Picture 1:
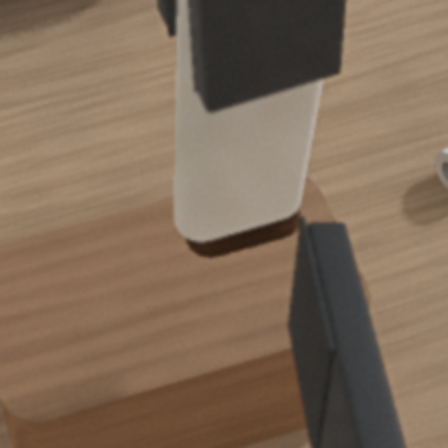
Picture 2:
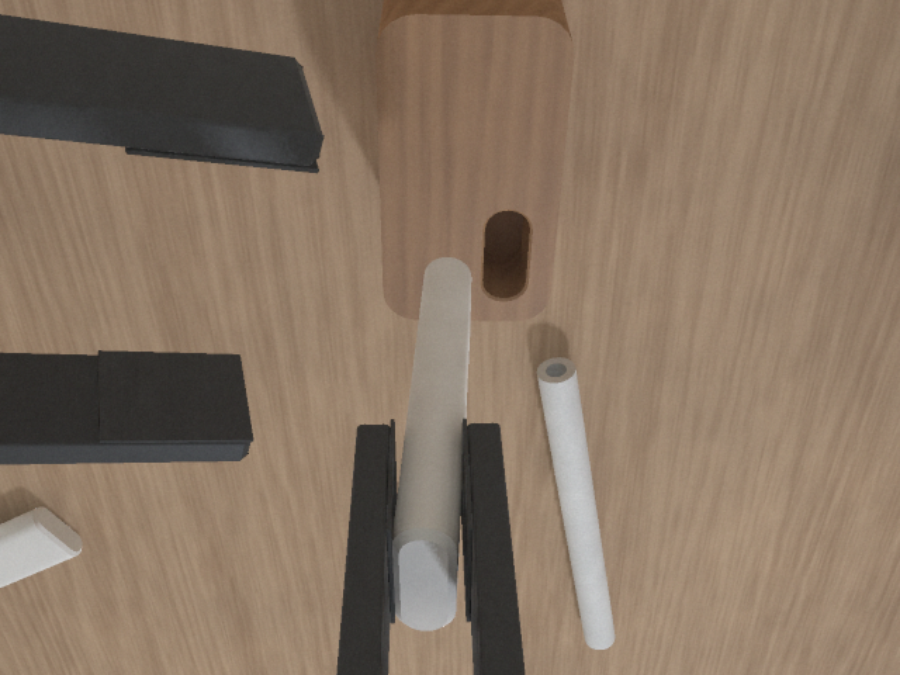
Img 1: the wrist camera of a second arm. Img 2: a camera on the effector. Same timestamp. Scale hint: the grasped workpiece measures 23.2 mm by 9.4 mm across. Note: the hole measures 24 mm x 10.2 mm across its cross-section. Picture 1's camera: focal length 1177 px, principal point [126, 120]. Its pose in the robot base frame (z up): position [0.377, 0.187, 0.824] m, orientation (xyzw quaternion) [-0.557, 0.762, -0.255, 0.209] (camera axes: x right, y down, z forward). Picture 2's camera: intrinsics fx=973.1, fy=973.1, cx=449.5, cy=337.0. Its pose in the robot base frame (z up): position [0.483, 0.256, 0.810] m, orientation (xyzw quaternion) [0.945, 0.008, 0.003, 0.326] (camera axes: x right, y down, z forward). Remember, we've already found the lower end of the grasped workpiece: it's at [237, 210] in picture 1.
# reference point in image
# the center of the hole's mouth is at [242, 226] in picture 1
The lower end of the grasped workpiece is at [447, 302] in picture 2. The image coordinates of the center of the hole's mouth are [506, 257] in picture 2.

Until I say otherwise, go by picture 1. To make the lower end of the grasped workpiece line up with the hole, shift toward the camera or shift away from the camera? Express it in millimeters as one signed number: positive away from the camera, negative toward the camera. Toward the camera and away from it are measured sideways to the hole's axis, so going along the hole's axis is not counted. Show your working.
Picture 1: leading end at [237, 210], hole at [242, 226]
Picture 2: leading end at [447, 302], hole at [506, 257]
Let g be the gap along the axis, d the offset away from picture 1's camera, and s the offset to the right in picture 1
s ≈ -1.2 mm
In picture 1 it looks 2.6 mm out along the axis: 0.55 g + 0.83 d = 2.6
In picture 2 it looks -12.4 mm across the axis (right is positive): 0.86 d - 0.51 s = -12.4
Solving: g = 27.6 mm, d = -15.1 mm
Answer: 15.1
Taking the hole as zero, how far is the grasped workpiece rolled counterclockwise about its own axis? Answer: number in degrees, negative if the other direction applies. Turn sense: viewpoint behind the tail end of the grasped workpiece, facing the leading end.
1
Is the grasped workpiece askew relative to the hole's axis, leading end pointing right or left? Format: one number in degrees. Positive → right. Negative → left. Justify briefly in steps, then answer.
Leading end at [237, 210]
20 mm back along its center line: [243, 147]
If it were straight, that would be at [242, 142]
The difference has a component of 2.1 px right
At about 6.14 px/mm, that's 2.1 / 6.14 = 0.3 mm
Its tail end leans asin(0.3 / 20) = 1° that way, so its leading end points left
Answer: -1
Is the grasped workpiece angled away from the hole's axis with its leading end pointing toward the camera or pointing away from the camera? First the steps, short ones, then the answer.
If it were straight, the grasped workpiece would be seen about 34° from end-on
It's seen about 32° from end-on
Its tail end leans 34 - 32 = 2° toward the camera, so its leading end points away from the camera
Answer: Away
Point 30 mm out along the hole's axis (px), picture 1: [249, 136]
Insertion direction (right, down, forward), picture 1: [0.03, 0.62, 0.78]
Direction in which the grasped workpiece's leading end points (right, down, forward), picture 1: [0.02, 0.58, 0.81]
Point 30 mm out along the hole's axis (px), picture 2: [512, 337]
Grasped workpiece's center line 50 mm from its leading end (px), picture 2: [432, 482]
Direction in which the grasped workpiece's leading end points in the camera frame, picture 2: [0.05, -0.61, 0.79]
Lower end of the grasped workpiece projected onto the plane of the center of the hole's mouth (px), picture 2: [448, 229]
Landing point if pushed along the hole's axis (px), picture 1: [231, 290]
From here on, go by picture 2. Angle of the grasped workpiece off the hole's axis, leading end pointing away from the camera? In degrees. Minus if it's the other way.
0
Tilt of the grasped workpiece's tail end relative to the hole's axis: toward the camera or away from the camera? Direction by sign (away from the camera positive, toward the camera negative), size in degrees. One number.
0
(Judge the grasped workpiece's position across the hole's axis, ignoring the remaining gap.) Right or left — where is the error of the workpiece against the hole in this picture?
Left
